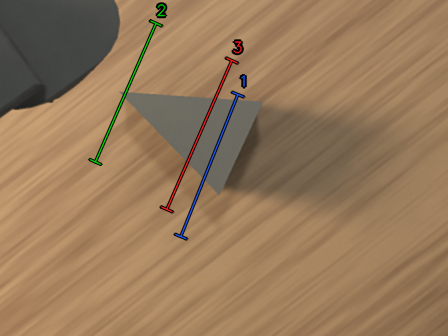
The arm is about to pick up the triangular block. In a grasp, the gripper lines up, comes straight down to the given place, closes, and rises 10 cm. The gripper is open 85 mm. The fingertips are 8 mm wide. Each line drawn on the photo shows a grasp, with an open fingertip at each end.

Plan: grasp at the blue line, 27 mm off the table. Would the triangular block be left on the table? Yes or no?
No
